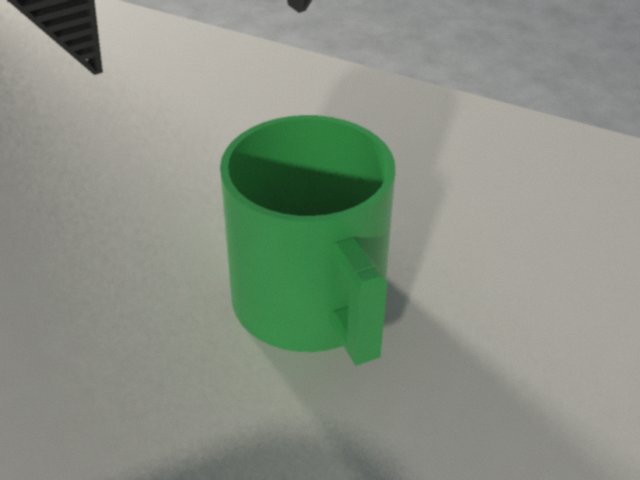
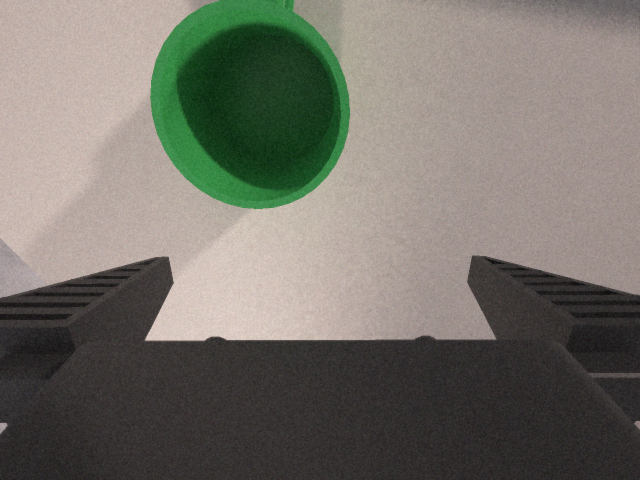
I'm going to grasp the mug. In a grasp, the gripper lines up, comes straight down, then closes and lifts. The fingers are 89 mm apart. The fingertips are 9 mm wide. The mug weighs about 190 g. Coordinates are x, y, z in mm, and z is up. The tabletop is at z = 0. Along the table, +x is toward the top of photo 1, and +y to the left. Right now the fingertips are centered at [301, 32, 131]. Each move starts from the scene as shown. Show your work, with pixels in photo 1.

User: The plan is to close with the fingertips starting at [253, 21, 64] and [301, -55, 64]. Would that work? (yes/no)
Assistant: Open fingertips: [229, 238] and [400, 170]
Their height above the table: 64 mm
Way in: clear.
The fingers overlap it by 17 mm from their tips.
Width at the pads: 75 mm
Once gripped, the pads press on it about 5° from head-on.
Weight: about 190 g
Center of mass: [313, 251], 2 mm horizontally from the middle of where it's gripped
The pads can hold that.
Answer: yes

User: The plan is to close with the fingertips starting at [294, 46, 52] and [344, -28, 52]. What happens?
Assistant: Open fingertips: [182, 197] and [339, 137]
Their height above the table: 52 mm
Way in: clear.
The fingers overlap it by 28 mm from their tips.
They meet a corner or a slope.
That's too steep for friction to hold.
Answer: It slips out as the fingers close.

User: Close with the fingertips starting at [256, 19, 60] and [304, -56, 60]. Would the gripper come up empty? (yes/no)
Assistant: Open fingertips: [233, 240] and [402, 173]
Their height above the table: 60 mm
Way in: clear.
The fingers overlap it by 20 mm from their tips.
Width at the pads: 75 mm
Once gripped, the pads press on it head-on.
Weight: about 190 g
Center of mass: [313, 251], 1 mm horizontally from the middle of where it's gripped
The pads can hold that.
Answer: no

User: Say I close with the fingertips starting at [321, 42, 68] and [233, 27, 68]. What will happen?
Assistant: Open fingertips: [194, 135] and [207, 263]
Their height above the table: 68 mm
Way in: clear.
Between the pads: nothing. They close 5 mm to the side of it.
Answer: The fingers miss it, and close on air.

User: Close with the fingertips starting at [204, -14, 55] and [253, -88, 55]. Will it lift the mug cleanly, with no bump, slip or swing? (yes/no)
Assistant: Open fingertips: [309, 342] and [483, 255]
Their height above the table: 55 mm
Way in: clear.
The fingers overlap it by 14 mm from their tips.
Width at the pads: 11 mm
Once gripped, the pads press on it head-on.
Weight: about 190 g
Center of mass: [313, 251], 59 mm horizontally from the middle of where it's gripped
The pads can hold that.
Answer: yes
